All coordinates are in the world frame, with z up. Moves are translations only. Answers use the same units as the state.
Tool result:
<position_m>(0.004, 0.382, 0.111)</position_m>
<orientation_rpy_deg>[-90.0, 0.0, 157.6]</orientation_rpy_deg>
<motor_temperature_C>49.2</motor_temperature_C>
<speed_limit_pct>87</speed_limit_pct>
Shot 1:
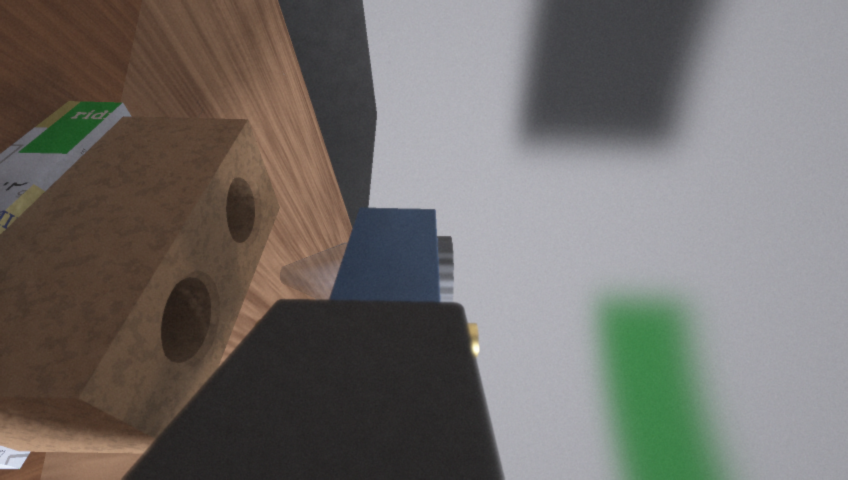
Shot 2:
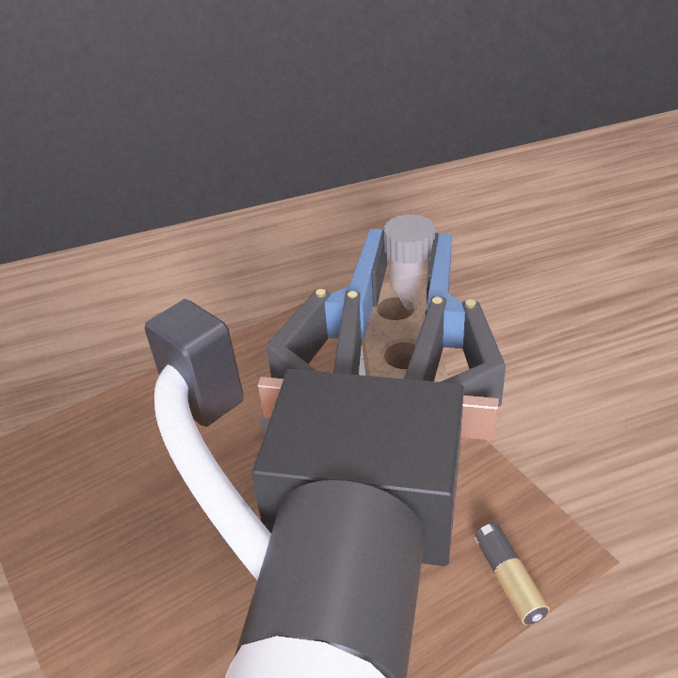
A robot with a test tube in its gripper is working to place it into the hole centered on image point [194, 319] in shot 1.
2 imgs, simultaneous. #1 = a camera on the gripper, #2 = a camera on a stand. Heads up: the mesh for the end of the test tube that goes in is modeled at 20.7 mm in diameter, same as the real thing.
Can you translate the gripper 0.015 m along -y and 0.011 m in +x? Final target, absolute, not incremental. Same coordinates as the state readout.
(0.015, 0.367, 0.111)

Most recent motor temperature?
49.2 C
